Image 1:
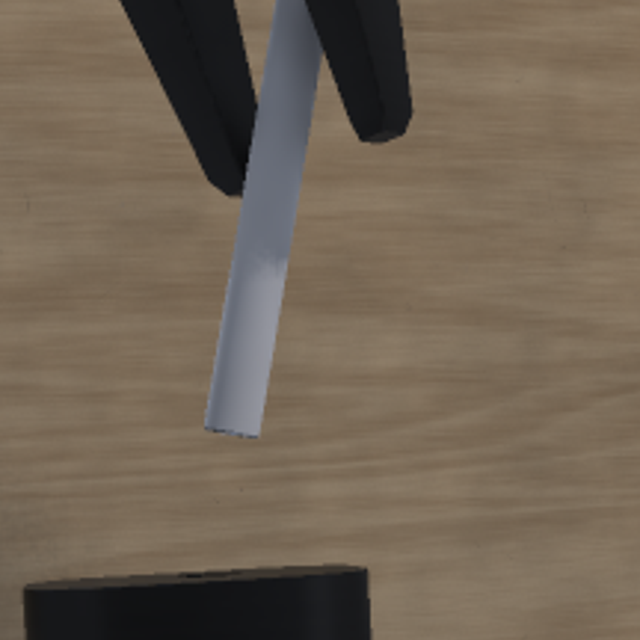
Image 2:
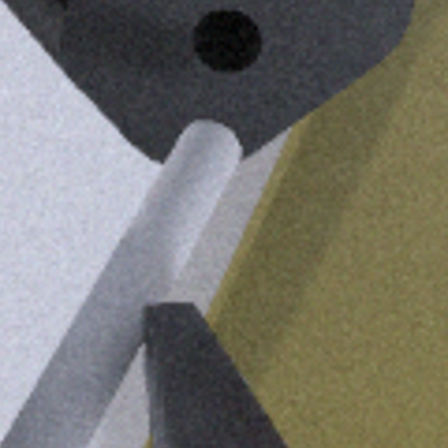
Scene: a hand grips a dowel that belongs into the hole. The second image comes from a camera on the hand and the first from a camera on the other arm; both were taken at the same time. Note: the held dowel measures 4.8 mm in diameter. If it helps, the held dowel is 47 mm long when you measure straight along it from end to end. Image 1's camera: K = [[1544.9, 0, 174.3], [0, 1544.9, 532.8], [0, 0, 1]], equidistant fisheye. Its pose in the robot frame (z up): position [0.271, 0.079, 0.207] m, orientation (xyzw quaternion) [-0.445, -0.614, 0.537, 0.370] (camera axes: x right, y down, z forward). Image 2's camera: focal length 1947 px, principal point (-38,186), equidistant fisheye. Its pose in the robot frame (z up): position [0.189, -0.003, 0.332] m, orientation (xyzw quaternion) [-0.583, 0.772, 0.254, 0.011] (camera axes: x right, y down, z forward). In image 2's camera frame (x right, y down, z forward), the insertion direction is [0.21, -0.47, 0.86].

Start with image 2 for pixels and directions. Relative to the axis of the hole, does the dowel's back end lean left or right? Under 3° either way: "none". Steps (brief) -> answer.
Tip at (211,146)
30 mm back along its center line: (76,387)
If it were straight, that would be at (166,358)
The difference has a component of 81.8 px left
At about 15.55 px/mm, that's 81.8 / 15.55 = 5.3 mm
Its back end leans asin(5.3 / 30) = 10° that way, so its tip points right
=> left
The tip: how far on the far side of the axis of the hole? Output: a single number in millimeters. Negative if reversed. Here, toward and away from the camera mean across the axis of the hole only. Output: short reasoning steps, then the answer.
Image 2: tip at (211,146), hole at (227,41)
Image 1: tip at (230,434), hole at (212,575)
Let g be the gap along the axis, d the offset away from image 2's camera, and s the offset to the right in image 2
s ≈ 0.5 mm
In image 2 it looks 8.1 mm out along the axis: 0.41 g + 0.91 d = 8.1
In image 1 it looks 12.0 mm out along the axis: 1.0 g + 0.03 d + 0.03 s = 12.0
Solving: g = 11.9 mm, d = 3.5 mm
=> +3.5
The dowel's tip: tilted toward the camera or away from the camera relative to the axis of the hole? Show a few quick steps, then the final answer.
Tip at (211,146)
30 mm back along its center line: (76,387)
If it were straight, that would be at (166,358)
The difference has a component of 53.9 px away from the camera
At about 12.85 px/mm, that's 53.9 / 12.85 = 4.2 mm
Its back end leans asin(4.2 / 30) = 8° that way, so its tip points toward the camera
=> toward
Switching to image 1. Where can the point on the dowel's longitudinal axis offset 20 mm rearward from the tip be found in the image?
(268,208)
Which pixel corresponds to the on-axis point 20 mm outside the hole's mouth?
(198,338)
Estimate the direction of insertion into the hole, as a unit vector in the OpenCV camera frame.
[0.06, 1.00, 0.01]
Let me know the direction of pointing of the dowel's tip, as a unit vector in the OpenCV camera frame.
[-0.17, 0.98, 0.05]
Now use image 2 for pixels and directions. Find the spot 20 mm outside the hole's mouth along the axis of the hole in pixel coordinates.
(203,152)
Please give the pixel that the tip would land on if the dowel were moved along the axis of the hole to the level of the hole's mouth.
(224,81)
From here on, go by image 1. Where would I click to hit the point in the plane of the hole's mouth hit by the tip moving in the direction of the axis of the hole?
(238,572)
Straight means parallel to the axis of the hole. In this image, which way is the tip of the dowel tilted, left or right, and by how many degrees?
Left, 13 degrees
